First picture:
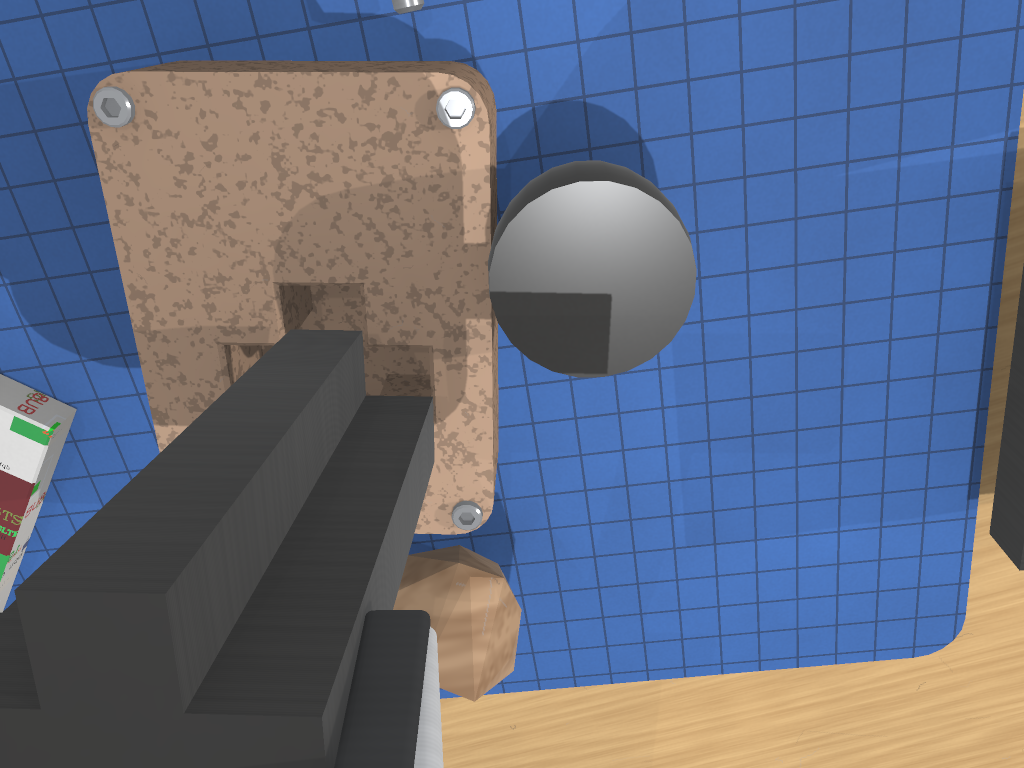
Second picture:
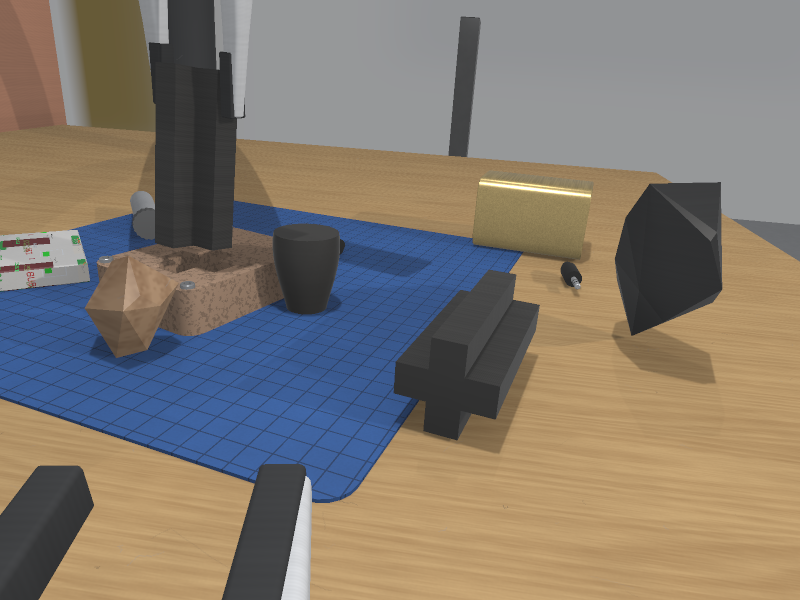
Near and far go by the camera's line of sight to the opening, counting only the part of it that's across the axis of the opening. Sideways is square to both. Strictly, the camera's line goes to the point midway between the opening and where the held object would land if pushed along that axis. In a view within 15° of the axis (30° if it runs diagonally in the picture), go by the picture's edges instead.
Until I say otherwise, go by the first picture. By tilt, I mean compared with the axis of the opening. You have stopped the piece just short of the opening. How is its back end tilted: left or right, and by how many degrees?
Left, 3°
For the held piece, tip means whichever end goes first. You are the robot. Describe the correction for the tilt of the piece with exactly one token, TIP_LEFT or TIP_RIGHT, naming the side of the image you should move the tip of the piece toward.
TIP_LEFT
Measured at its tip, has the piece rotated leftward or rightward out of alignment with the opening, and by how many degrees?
Rightward, 3°
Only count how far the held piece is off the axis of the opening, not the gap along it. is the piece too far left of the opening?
no
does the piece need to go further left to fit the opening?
yes
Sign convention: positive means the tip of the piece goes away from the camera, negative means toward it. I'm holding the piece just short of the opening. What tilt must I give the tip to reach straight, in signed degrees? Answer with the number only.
-6
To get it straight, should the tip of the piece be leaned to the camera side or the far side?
Lean it 6° to the camera side.
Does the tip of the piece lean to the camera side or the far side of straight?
It leans to the far side, by 6°.
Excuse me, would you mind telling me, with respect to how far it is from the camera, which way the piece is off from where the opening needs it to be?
Too far from the camera
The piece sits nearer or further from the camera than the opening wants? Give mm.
Further, 1.6 mm.
